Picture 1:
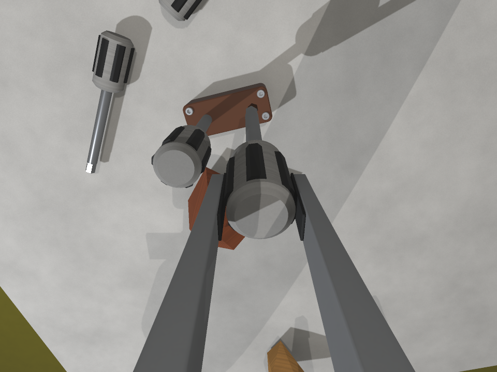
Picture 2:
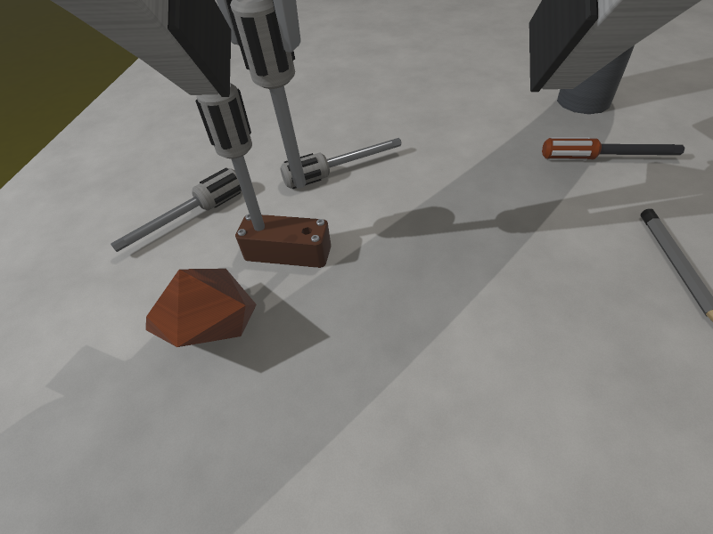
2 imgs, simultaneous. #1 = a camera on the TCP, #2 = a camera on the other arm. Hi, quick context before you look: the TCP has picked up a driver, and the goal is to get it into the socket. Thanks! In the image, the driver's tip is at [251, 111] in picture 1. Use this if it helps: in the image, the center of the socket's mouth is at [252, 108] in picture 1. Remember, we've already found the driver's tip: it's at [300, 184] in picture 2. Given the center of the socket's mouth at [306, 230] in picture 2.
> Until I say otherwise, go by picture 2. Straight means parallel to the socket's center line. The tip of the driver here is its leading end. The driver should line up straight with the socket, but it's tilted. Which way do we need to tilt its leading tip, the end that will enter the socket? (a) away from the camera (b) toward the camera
b
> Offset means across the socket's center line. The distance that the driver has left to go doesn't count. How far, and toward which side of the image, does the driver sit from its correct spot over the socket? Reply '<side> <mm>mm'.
right 1.9mm
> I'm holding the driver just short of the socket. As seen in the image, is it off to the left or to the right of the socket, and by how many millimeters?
To the right, 1.9 mm
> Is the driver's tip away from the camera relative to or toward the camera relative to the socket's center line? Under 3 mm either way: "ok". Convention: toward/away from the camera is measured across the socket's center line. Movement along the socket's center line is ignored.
away
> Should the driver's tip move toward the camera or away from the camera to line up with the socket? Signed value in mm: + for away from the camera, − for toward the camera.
-4.8
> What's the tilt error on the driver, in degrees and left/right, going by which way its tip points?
2° right
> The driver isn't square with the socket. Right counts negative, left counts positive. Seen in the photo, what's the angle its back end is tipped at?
2°
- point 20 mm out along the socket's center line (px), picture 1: [252, 113]
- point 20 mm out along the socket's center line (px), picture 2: [302, 211]
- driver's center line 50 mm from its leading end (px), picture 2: [286, 125]
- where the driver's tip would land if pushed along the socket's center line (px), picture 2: [308, 226]
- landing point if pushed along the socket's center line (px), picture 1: [251, 102]
